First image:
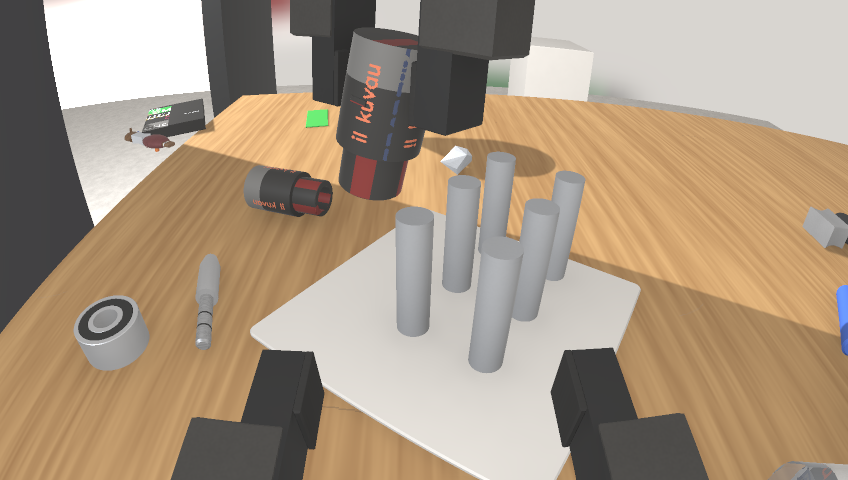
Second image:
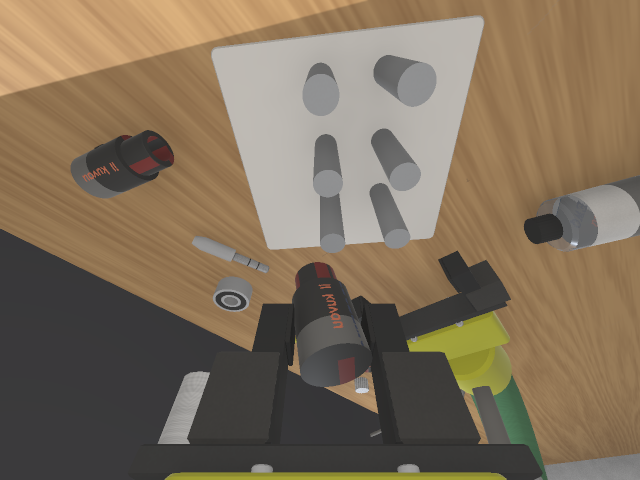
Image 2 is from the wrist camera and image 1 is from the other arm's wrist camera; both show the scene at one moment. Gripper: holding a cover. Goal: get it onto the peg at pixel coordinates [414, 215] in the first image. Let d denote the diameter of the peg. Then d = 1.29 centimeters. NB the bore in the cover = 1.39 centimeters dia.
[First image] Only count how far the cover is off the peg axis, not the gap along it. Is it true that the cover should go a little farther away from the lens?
Yes
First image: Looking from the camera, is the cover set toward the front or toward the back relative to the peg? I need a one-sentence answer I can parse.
It is set toward the front.
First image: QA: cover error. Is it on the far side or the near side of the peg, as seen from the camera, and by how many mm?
Near side, 2.2 mm
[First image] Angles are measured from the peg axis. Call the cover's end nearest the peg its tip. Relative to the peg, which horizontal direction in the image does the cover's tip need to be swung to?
Right
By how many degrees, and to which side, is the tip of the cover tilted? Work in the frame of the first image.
11° to the left
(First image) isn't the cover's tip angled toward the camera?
no
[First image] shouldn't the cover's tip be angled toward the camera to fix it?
yes
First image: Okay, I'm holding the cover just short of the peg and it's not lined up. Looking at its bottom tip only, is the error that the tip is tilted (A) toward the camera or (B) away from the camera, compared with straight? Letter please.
B
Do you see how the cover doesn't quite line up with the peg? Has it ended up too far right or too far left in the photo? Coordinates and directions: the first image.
It's ended up too far left.
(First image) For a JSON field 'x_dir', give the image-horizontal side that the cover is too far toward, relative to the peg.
left
